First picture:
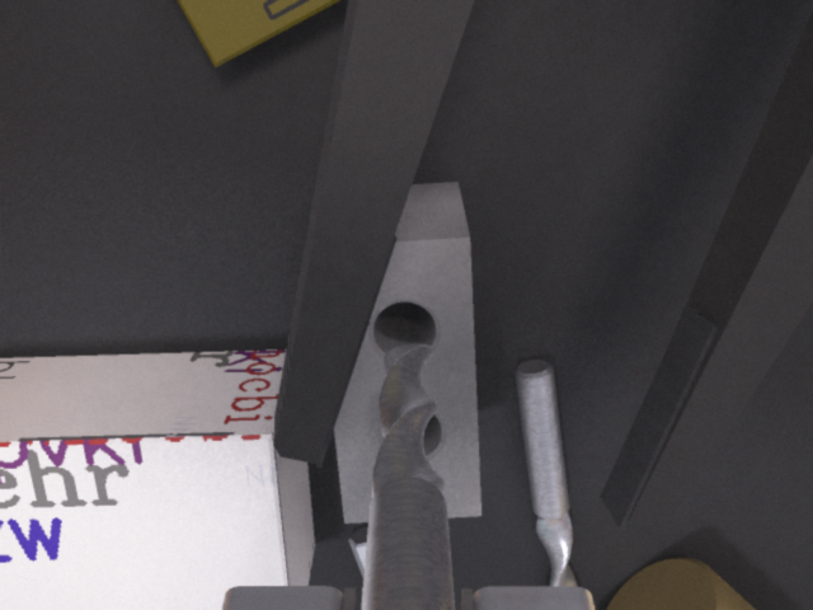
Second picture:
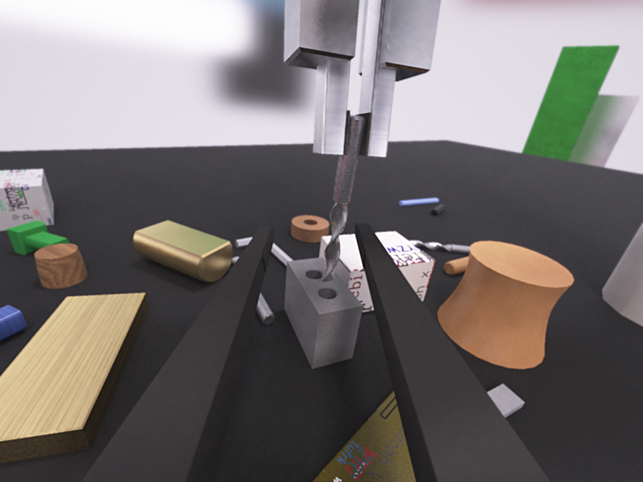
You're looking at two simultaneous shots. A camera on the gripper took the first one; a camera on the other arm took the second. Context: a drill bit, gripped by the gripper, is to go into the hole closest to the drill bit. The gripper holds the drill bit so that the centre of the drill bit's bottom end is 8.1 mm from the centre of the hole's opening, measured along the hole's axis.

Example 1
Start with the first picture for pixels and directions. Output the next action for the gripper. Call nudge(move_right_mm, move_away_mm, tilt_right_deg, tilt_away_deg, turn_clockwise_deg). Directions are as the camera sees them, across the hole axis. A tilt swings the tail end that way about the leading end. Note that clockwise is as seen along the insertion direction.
nudge(-0.7, -0.1, 0, 4, 0)
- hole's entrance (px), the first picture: (404, 332)
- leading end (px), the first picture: (409, 355)
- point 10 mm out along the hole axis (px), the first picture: (404, 360)
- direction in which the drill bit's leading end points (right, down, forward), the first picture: [0.00, -0.30, 0.95]
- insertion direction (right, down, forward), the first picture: [0.00, -0.36, 0.93]
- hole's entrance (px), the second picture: (327, 292)
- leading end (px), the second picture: (327, 279)
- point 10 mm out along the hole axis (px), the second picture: (329, 275)
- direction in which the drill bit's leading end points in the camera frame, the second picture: [-0.13, 0.86, 0.49]
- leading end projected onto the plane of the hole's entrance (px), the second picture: (326, 292)
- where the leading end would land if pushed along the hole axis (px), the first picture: (409, 333)
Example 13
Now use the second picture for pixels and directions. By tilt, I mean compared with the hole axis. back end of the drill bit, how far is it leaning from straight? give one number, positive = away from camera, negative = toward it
-3.7°
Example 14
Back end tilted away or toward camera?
toward
